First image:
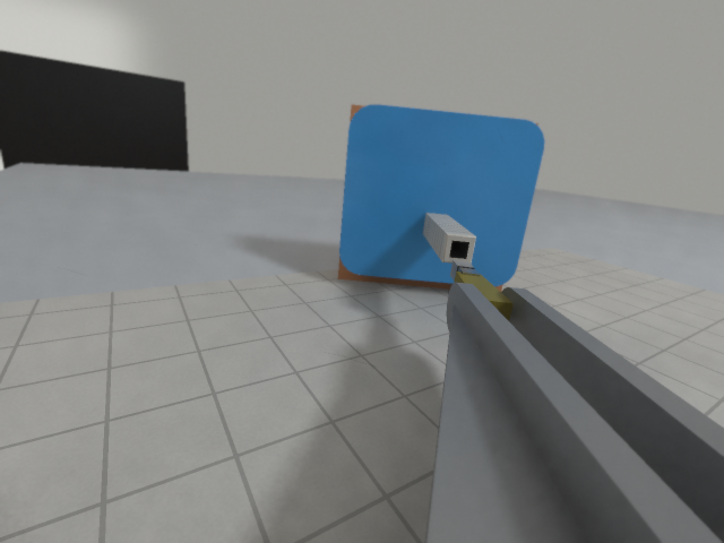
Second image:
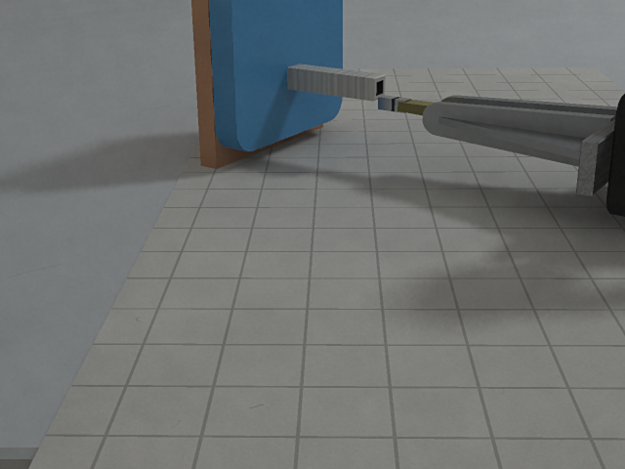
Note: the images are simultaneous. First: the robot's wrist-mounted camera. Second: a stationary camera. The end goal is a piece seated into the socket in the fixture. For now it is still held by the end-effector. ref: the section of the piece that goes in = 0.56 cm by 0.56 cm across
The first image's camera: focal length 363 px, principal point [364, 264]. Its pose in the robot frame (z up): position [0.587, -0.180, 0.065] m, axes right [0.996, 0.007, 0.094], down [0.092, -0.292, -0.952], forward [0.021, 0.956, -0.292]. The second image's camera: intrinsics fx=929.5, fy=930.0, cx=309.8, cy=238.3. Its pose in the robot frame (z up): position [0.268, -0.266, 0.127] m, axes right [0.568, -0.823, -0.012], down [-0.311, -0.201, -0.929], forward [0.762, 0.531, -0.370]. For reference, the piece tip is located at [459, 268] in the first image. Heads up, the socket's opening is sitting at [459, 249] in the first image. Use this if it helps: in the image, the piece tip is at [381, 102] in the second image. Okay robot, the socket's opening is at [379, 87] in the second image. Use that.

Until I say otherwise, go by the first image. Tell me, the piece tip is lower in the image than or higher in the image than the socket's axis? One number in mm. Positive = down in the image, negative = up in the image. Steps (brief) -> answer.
Tip at [459, 268], socket at [459, 249]
Gap along the axis ≈ 0.2 mm
Pushed straight in, it lands at [459, 268]
Its miss has a component of 18.5 px down in the image
Scale that way ≈ 2.77 px/mm
Offset = 18.5 / 2.77 = 6.7 mm
Answer: 6.7

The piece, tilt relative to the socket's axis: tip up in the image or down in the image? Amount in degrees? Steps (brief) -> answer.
Tip at [459, 268]
10 mm back along its center line: [466, 277]
If it were straight, that would be at [466, 277]
The difference has a component of 0.0 px down in the image
At about 2.93 px/mm, that's 0.0 / 2.93 = 0.0 mm
Its back end leans asin(0.0 / 10) = 0° that way
Answer: 0°
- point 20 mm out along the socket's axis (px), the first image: [475, 267]
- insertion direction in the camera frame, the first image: [0.01, -0.29, 0.96]
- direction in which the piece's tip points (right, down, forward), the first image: [0.01, -0.29, 0.96]
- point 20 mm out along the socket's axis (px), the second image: [419, 93]
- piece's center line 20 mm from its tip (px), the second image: [420, 107]
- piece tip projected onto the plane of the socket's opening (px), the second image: [380, 102]
